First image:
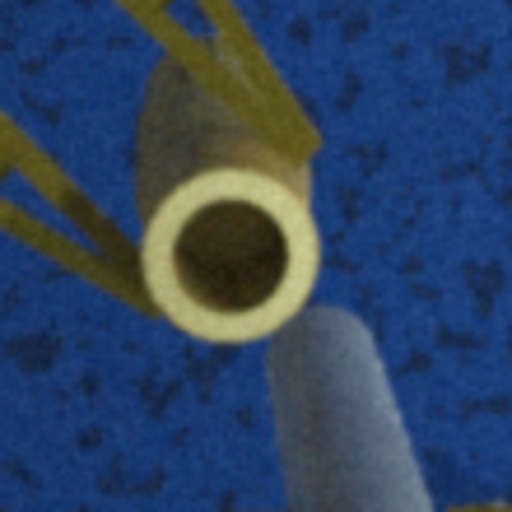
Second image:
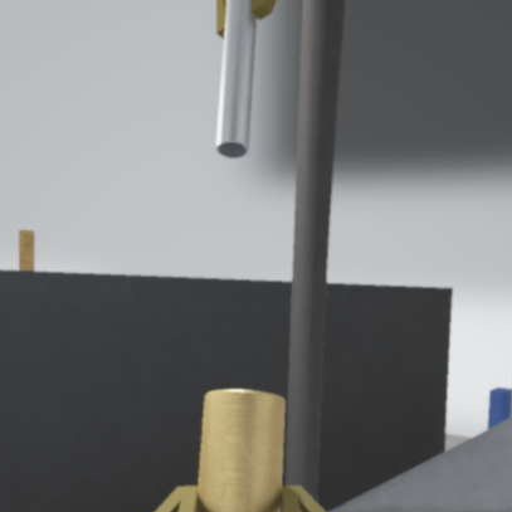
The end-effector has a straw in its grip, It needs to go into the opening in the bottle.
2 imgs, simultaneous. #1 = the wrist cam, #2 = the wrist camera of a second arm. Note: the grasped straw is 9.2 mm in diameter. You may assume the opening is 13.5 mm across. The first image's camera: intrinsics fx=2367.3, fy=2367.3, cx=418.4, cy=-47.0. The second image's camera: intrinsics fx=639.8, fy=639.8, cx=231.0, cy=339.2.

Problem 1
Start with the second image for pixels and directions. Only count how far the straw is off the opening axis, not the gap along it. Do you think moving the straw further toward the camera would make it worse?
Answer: No
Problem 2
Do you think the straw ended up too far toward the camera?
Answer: No
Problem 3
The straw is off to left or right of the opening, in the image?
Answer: Left
